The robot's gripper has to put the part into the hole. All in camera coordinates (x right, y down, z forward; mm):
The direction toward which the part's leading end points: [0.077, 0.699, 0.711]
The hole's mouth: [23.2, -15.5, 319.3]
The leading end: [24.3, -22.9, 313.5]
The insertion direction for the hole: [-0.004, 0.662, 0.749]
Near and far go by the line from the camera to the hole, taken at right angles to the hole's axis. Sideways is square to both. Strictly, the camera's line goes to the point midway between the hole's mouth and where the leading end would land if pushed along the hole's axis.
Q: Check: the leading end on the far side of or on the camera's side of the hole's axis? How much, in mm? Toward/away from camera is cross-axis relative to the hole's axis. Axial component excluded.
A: Far side, 1.7 mm
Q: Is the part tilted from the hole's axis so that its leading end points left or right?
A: Right
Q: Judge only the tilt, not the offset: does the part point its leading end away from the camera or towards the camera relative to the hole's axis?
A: Towards
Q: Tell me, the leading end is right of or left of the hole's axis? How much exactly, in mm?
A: Right, 0.9 mm
